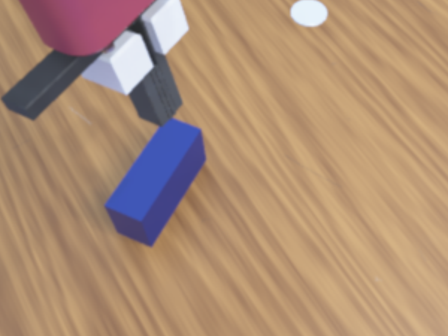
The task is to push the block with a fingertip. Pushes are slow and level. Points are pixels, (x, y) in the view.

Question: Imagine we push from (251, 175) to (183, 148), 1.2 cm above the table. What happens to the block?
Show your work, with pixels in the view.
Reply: In the view, it goes mostly left.
The center of mass is at (159, 180). Projected to the push's height, it's at (160, 184).
The push's line passes above the center of mass.
Pushing left, above the center of mass, turns it counterclockwise.
Answer: It slides, and turns counterclockwise by about 30° (seen from above).
